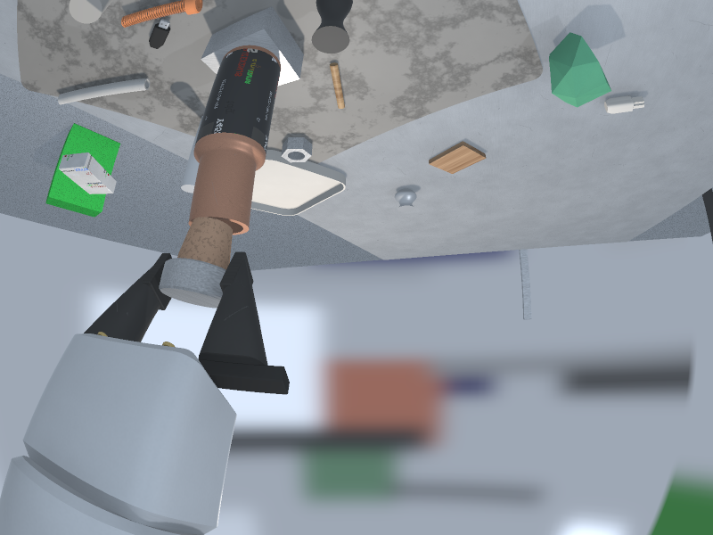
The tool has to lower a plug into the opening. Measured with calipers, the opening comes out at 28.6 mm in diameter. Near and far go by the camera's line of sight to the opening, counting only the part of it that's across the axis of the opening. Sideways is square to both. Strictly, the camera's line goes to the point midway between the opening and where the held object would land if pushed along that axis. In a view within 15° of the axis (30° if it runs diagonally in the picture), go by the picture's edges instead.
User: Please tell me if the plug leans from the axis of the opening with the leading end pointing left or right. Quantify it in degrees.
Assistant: right, 8.5°
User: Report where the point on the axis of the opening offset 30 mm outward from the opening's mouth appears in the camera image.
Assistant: (214, 280)
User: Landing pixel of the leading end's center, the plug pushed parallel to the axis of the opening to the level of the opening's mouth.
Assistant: (213, 223)
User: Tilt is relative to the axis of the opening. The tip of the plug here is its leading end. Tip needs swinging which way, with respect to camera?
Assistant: Toward the camera.
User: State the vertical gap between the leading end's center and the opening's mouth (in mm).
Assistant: 2 mm
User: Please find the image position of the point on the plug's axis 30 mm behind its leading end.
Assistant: (199, 280)
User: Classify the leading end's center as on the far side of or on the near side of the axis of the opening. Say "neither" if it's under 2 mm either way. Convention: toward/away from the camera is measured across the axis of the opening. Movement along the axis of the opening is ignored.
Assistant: near side
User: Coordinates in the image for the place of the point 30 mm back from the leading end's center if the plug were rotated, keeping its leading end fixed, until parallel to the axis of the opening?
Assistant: (207, 283)
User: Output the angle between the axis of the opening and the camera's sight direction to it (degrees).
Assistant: 74.1°
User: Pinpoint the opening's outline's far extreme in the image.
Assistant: (217, 233)
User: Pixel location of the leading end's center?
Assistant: (212, 227)
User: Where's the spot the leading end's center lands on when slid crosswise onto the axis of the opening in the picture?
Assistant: (218, 231)
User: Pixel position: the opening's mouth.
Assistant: (218, 226)
